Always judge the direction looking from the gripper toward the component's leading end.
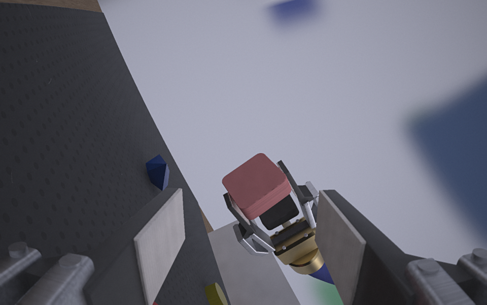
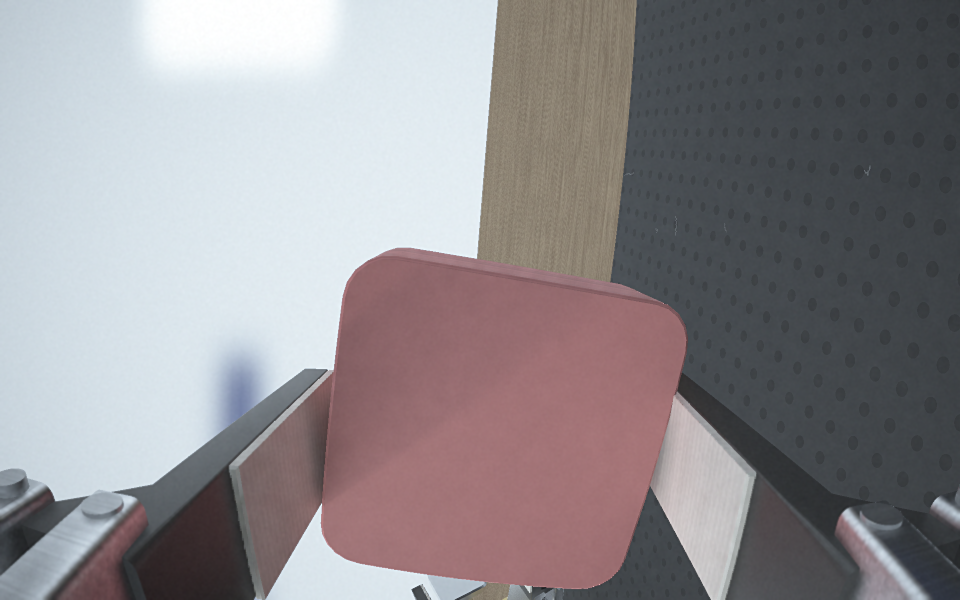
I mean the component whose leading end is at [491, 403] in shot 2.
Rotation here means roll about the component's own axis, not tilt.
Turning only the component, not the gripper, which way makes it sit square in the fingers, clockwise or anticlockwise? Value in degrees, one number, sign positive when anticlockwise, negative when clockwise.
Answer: 10
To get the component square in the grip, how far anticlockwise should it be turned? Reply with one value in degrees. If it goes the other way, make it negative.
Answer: 10
